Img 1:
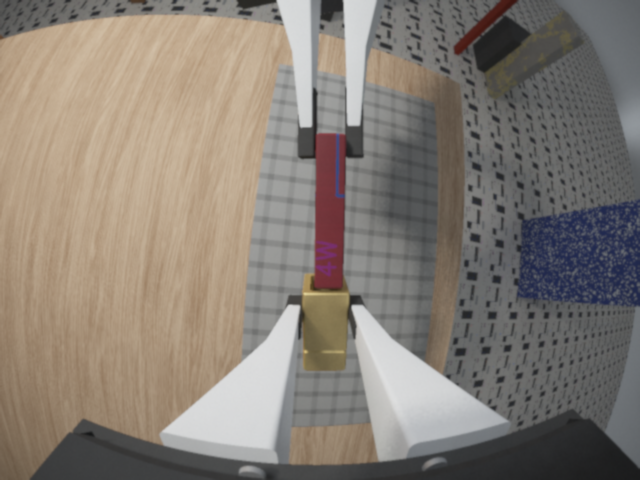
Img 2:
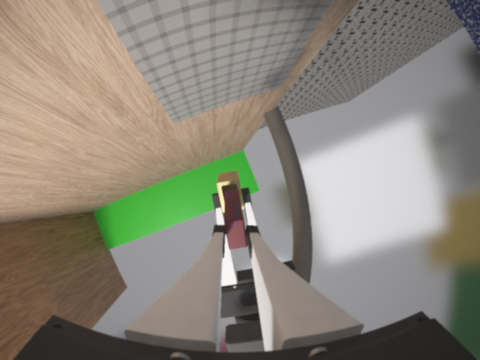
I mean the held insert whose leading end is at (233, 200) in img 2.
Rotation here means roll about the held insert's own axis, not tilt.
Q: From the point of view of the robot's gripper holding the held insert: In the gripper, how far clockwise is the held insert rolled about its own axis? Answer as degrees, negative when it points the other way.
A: -10
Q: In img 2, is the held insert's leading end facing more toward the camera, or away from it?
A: away
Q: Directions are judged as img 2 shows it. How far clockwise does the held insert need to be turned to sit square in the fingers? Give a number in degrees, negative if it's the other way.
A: 10
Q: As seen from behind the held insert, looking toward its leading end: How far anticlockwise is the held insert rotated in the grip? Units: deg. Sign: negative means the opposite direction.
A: 10
